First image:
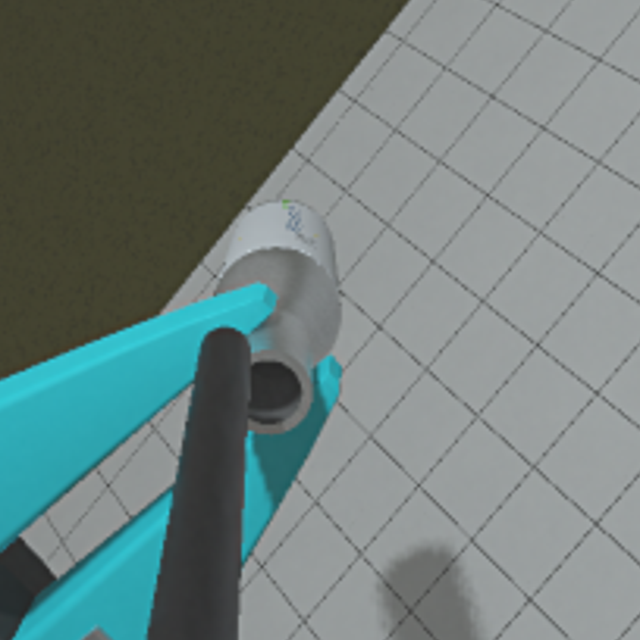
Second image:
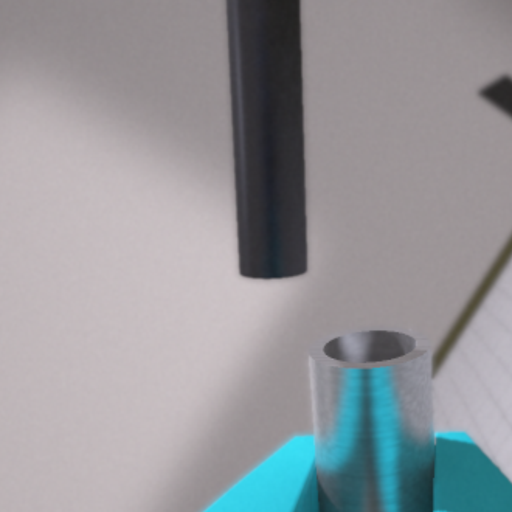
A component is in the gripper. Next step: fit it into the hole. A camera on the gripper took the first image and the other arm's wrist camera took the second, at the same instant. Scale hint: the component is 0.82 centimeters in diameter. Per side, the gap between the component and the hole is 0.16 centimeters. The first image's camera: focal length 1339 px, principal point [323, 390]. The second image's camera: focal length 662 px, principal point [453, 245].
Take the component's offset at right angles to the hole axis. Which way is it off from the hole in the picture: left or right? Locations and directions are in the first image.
Left
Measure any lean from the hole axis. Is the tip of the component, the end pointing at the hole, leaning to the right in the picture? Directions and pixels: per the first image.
No
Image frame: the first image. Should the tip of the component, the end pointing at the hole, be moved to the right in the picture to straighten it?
Yes
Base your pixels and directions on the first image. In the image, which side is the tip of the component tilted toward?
Left
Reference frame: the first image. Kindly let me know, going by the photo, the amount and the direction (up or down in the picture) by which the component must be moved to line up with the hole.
Down, 10 mm
